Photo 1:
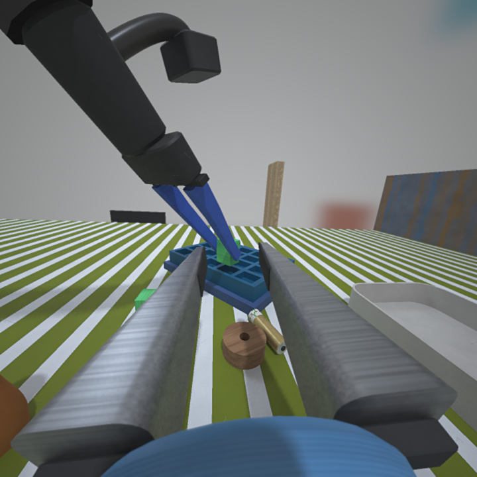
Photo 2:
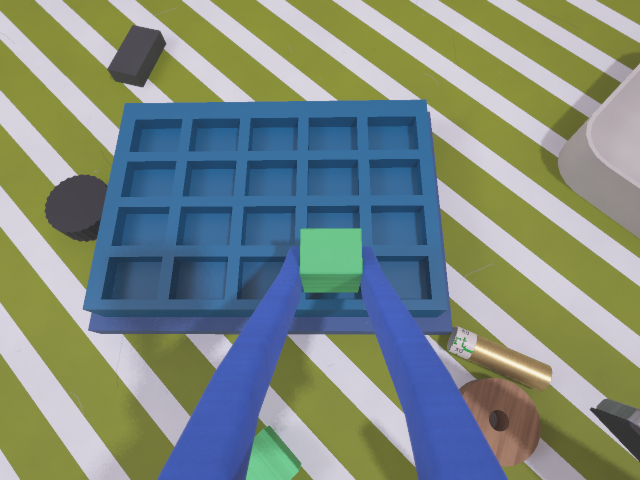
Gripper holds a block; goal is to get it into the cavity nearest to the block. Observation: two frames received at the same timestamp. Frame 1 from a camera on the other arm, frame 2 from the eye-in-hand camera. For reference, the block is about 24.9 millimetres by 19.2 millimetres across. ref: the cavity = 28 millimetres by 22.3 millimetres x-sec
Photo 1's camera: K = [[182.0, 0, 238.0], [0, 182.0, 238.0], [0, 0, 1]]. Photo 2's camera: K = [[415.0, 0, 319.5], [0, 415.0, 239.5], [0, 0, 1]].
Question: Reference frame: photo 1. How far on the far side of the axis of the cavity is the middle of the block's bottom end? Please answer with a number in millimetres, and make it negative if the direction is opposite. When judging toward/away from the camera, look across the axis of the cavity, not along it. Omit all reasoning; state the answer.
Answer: 0
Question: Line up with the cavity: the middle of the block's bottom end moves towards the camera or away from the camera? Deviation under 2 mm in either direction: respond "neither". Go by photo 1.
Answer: neither
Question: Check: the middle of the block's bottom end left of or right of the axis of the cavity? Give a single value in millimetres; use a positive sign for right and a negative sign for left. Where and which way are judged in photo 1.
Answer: -1
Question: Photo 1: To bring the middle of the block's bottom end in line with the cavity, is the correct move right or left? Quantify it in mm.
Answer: Right, 1 mm
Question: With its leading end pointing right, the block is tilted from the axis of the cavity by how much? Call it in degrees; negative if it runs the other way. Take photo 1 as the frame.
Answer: 0
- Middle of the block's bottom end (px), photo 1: (227, 261)
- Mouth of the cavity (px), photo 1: (228, 269)
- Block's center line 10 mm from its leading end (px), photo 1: (227, 255)
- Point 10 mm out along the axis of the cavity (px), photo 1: (228, 262)
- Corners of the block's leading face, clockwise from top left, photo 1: (216, 261), (225, 257), (238, 262), (229, 266)
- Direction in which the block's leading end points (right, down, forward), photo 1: [-0.05, 0.97, 0.26]
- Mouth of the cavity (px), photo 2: (333, 277)
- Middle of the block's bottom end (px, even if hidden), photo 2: (331, 272)
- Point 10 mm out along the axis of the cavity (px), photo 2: (333, 271)
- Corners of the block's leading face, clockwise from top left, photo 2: (306, 254), (356, 254), (356, 291), (305, 291)
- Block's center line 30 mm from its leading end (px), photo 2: (331, 252)
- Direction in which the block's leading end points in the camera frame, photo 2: [0.03, 0.35, 0.94]
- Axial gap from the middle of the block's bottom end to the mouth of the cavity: 11 mm
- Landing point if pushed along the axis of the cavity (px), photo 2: (331, 278)
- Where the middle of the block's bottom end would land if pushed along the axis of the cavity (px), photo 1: (227, 269)
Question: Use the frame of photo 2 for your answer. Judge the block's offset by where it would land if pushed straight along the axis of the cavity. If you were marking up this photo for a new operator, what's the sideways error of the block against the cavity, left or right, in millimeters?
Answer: Left, 1 mm
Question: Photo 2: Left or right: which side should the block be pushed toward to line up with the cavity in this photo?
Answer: right
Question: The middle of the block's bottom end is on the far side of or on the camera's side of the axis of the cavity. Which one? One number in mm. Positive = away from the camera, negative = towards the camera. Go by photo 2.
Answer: -1
